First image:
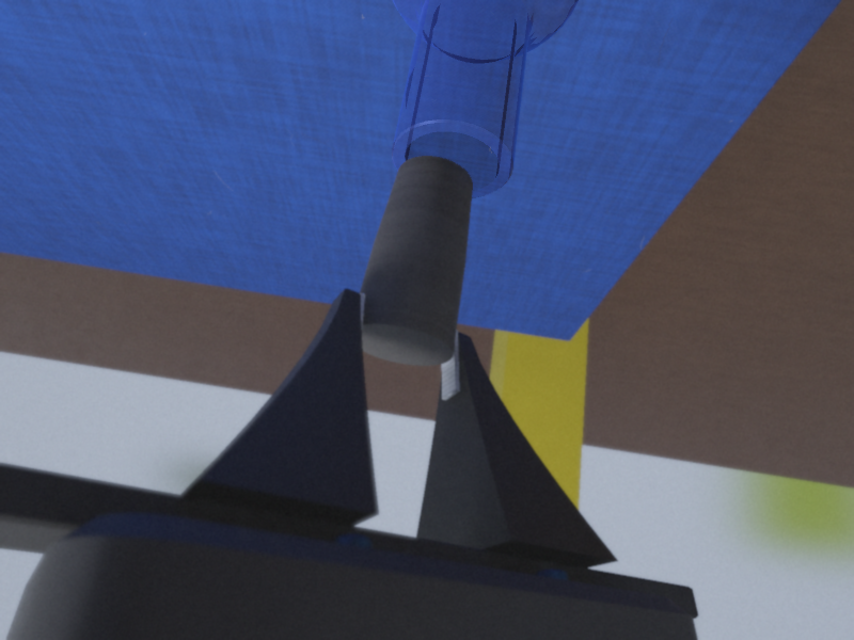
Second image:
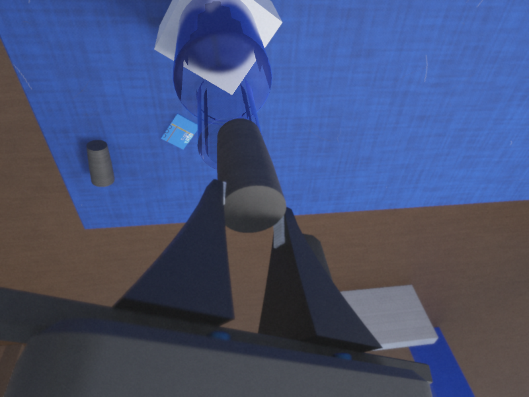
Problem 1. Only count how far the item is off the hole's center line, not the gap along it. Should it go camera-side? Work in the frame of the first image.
Yes.
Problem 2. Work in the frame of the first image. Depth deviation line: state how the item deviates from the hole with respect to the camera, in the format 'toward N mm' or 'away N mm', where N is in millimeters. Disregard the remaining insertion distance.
away 5.4 mm
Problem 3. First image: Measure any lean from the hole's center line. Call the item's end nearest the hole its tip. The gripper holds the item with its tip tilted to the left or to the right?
The tip is tilted to the right.
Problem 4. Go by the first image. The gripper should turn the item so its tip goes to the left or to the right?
So the tip goes to the left.
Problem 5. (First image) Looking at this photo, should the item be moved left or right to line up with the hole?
It should be moved right.
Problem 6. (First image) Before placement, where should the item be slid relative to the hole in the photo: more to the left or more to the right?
It should be slid more to the right.
